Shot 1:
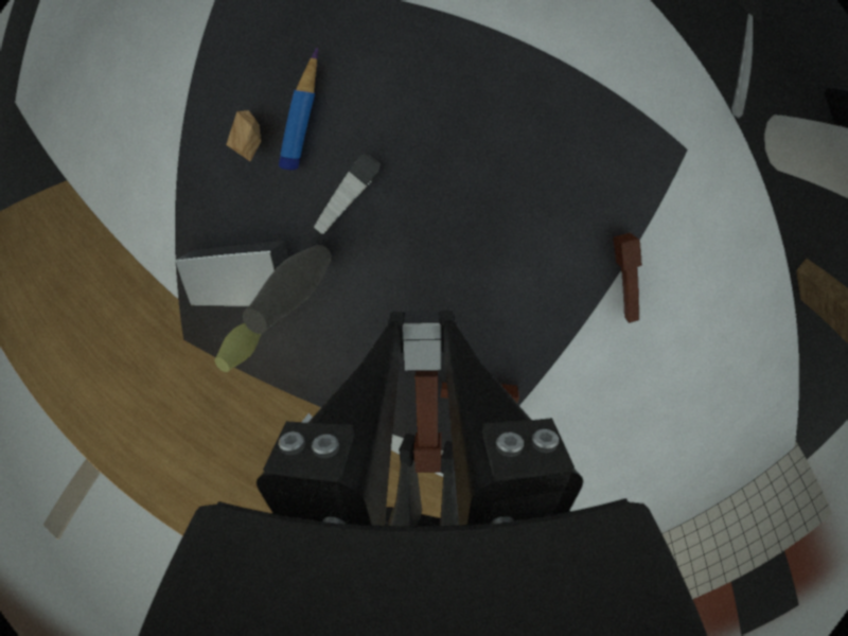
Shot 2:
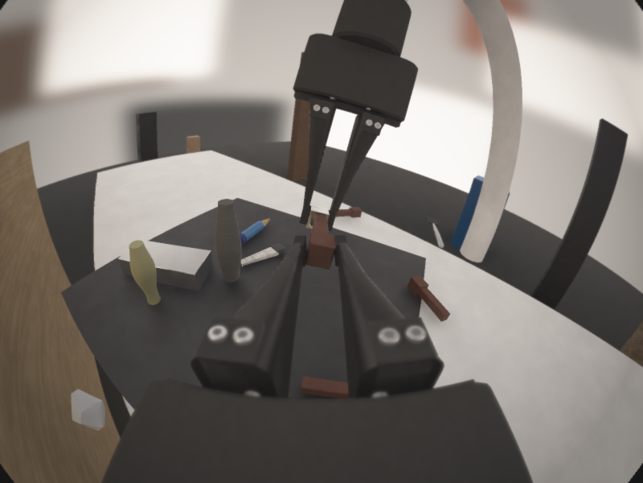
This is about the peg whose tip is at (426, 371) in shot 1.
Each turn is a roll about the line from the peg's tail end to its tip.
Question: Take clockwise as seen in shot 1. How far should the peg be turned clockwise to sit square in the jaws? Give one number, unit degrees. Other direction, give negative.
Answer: 14
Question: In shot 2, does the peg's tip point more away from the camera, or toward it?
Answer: Away
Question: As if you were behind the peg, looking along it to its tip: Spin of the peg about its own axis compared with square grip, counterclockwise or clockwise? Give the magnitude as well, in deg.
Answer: Clockwise, 14°
